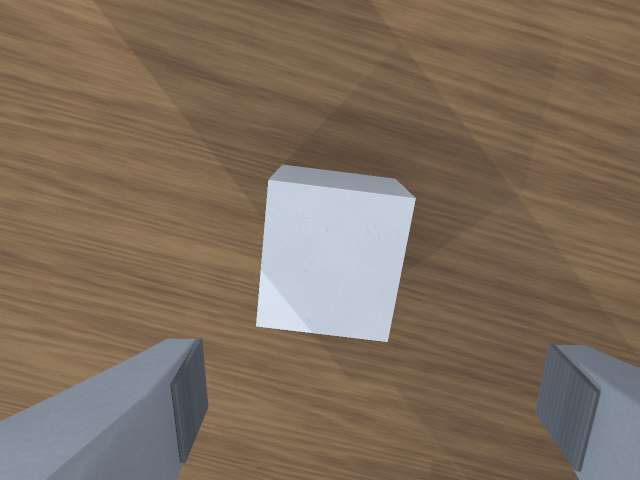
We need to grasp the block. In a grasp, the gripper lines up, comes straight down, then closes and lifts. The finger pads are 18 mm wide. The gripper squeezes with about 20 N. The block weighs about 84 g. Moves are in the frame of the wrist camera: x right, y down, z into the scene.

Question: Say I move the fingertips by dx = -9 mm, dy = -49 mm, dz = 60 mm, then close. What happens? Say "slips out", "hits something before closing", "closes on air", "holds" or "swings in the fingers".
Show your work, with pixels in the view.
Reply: Open fingertips: [226, 183] and [425, 185]
Their height above the table: 18 mm
Way in: clear.
The fingers overlap it by 22 mm from their tips.
Width at the pads: 46 mm
Once gripped, the pads press on it head-on.
Weight: about 84 g
Center of mass: [331, 246], 23 mm horizontally from the middle of where it's gripped
The pads can hold that.
Answer: holds
